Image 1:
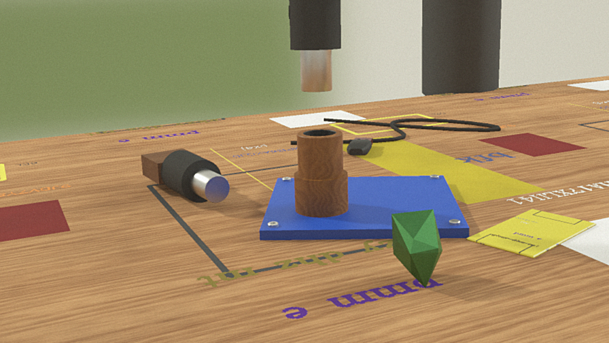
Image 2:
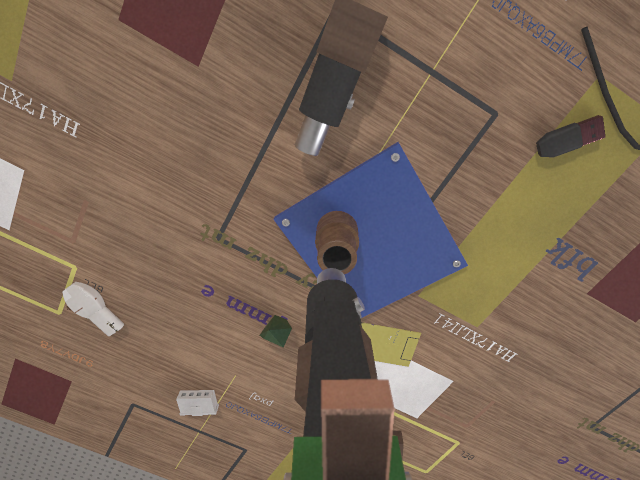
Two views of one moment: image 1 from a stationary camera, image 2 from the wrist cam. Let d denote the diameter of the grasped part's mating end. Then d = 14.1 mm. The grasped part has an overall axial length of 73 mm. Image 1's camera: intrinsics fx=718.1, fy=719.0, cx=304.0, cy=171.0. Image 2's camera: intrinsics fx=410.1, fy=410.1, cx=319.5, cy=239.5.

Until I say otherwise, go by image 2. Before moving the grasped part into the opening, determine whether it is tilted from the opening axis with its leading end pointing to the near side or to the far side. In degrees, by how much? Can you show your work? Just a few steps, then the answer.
If it were straight, the grasped part would be seen about 32° from end-on
It's seen about 31° from end-on
Its rear end leans 32 - 31 = 1° to the near side, so its leading end points to the far side
Final answer: far side, 1°
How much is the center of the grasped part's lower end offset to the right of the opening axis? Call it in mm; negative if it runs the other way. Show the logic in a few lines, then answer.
Leading end at (331, 280), opening at (337, 258)
Gap along the axis ≈ 19.9 mm
Pushed straight in, it lands at (331, 260)
Its miss has a component of 5.2 px left
Scale that way ≈ 1.9 px/mm
Offset = 5.2 / 1.9 = 2.7 mm
Final answer: -2.7
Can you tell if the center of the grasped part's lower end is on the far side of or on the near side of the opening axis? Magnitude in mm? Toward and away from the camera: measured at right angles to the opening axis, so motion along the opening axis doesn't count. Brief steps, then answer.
Image 2: leading end at (331, 280), opening at (337, 258)
Image 1: leading end at (316, 90), opening at (319, 132)
Let g be the gap along the axis, d the offset away from image 2's camera, and s the offset to the right in image 2
s ≈ -2.7 mm
In image 2 it looks 10.3 mm out along the axis: 0.48 g + 0.88 d + 0.01 s = 10.3
In image 1 it looks 18.9 mm out along the axis: 0.98 g - 0.12 d + 0.17 s = 18.9
Solving: g = 19.9 mm, d = 0.9 mm
Final answer: far side, 0.9 mm
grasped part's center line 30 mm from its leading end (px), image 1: (315, 22)
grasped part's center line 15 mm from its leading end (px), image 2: (332, 297)
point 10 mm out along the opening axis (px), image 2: (337, 268)
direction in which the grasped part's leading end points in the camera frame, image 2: [0.00, -0.42, 0.91]
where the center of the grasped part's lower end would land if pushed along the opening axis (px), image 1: (317, 134)
